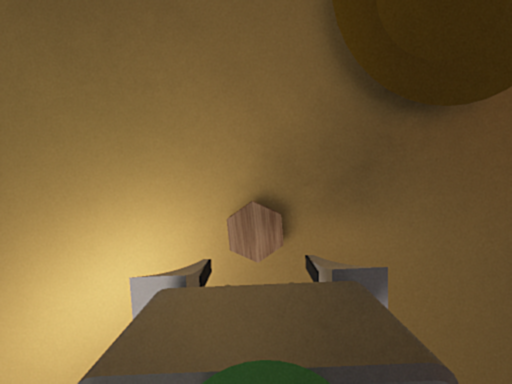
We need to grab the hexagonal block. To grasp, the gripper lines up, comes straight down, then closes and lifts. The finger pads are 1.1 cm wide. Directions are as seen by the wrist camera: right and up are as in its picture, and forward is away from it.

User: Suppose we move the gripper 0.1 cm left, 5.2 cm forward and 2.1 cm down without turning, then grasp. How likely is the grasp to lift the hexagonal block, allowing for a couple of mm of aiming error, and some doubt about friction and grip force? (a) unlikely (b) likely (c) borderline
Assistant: a

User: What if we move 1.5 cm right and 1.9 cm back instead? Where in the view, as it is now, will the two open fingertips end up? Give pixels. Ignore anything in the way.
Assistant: (226, 274) and (332, 270)

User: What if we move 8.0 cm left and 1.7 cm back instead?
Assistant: (98, 274) and (203, 269)

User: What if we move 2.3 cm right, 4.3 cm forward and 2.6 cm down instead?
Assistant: (242, 274) and (316, 271)
